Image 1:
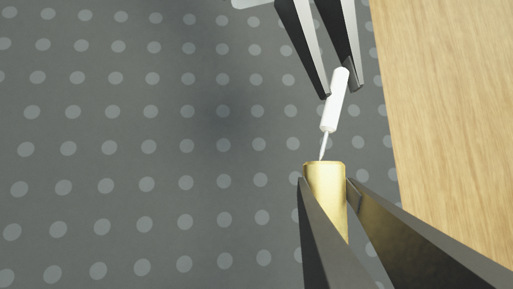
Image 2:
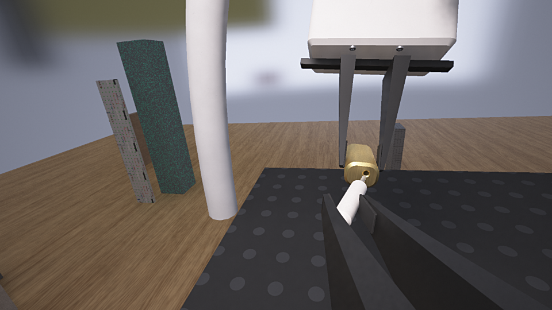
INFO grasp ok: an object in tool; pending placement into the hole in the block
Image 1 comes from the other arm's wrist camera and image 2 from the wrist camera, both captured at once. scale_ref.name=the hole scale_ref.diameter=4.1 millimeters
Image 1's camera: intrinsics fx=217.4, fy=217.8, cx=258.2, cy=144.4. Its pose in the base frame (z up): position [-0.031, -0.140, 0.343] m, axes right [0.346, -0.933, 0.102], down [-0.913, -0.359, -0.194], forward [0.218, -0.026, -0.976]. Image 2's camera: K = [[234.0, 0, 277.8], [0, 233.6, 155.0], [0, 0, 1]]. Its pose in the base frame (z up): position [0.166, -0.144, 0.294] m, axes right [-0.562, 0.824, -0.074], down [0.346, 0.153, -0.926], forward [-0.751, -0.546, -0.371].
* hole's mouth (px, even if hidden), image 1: (319, 161)
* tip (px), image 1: (319, 161)
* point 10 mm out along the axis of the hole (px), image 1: (318, 145)
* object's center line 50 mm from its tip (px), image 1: (337, 89)
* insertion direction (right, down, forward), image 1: [-0.01, 0.99, -0.15]
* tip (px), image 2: (365, 175)
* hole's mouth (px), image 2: (366, 173)
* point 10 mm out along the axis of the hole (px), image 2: (367, 179)
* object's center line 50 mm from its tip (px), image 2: (347, 207)
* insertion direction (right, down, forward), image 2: [0.25, -0.33, 0.91]
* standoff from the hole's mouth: 1 mm
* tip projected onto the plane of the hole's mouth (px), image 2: (365, 174)
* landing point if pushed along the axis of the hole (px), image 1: (319, 161)

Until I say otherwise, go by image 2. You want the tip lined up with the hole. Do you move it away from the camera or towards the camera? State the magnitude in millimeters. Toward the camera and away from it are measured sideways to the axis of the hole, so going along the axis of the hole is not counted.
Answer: towards, 1 mm

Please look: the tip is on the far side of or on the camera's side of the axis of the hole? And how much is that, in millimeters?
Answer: far side, 1 mm

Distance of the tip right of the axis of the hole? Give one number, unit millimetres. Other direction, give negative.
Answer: -1

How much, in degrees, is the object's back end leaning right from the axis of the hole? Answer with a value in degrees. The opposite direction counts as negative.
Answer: -15
